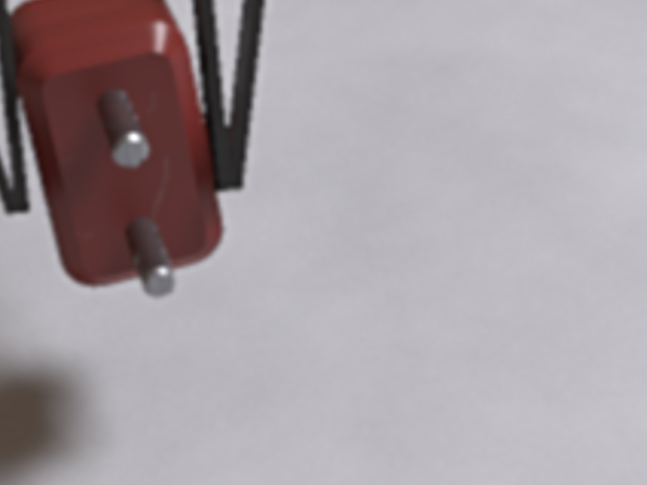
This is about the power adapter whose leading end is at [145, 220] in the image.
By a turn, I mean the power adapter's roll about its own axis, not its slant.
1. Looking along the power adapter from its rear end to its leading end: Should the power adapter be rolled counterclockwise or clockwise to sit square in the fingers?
Counterclockwise
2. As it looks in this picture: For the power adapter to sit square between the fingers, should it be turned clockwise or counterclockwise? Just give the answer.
Clockwise
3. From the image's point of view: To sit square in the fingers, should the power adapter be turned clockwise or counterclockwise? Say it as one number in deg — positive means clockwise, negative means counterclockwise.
8
